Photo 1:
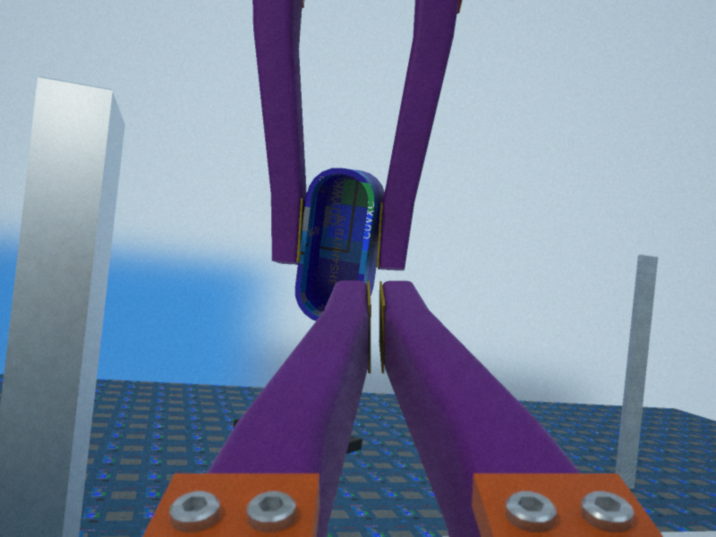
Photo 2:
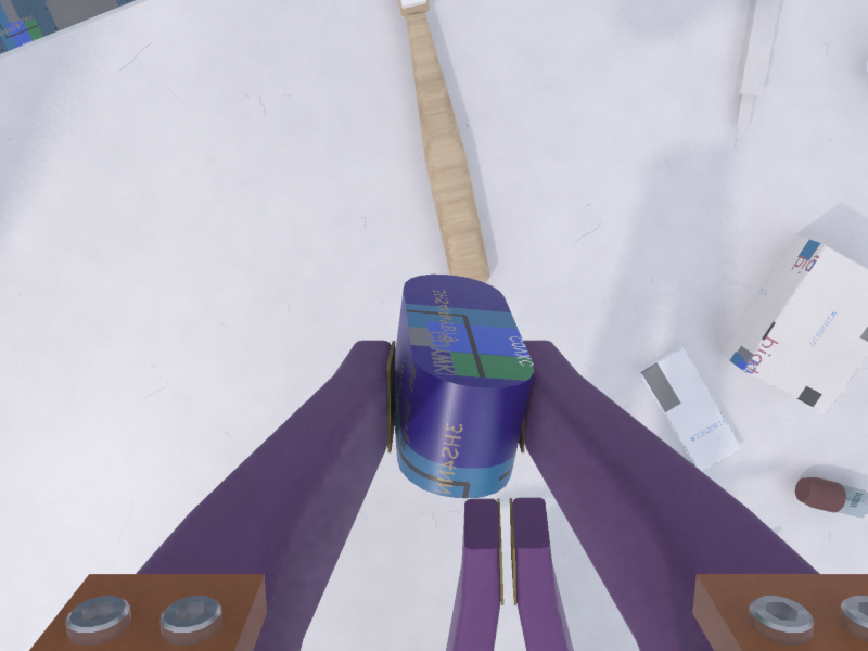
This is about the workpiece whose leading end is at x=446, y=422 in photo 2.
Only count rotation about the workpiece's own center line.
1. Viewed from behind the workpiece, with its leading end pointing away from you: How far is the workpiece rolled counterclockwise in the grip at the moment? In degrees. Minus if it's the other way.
+5.0
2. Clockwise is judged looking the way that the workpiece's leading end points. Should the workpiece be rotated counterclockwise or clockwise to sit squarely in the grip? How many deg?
clockwise, 5.0°
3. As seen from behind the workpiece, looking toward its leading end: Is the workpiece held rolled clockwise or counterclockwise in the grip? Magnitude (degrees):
counterclockwise, 5.0°
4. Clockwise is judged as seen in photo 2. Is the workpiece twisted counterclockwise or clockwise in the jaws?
counterclockwise
